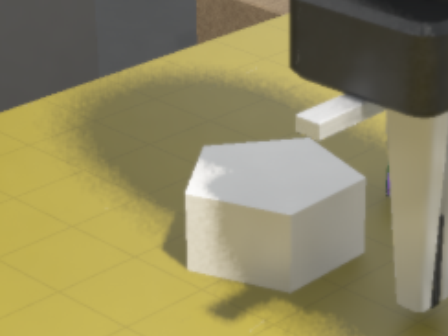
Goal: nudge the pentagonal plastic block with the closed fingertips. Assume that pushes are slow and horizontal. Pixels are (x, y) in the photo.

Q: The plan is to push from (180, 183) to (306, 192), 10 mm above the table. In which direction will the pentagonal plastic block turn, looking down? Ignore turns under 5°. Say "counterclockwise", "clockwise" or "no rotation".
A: clockwise
